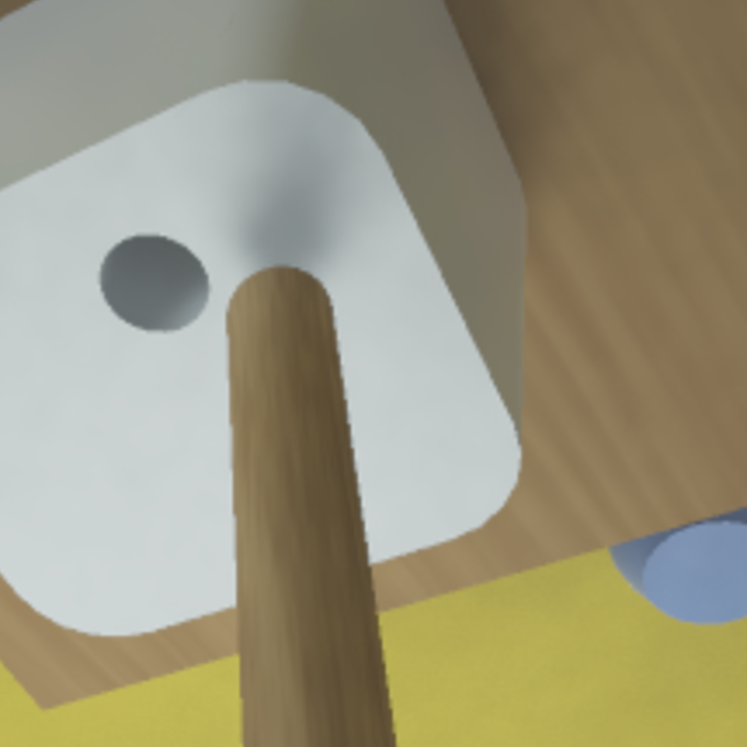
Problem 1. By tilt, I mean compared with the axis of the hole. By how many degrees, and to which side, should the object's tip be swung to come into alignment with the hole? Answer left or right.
7 degrees, right
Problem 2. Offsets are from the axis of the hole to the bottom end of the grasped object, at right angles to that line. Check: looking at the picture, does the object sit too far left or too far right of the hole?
Too far right
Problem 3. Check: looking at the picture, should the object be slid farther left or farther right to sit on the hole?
Farther left
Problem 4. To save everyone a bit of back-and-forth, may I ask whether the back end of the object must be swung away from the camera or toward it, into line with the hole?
Away
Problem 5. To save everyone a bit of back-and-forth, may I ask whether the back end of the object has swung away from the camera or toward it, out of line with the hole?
Toward
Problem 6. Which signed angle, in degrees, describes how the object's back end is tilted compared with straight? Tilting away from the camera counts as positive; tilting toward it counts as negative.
-9°
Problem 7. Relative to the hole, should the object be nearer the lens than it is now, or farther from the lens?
Farther
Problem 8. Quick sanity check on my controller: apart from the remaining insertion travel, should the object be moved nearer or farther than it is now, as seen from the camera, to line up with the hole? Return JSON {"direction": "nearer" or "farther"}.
{"direction": "farther"}
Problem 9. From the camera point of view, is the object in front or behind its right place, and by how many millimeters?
In front, 5 mm
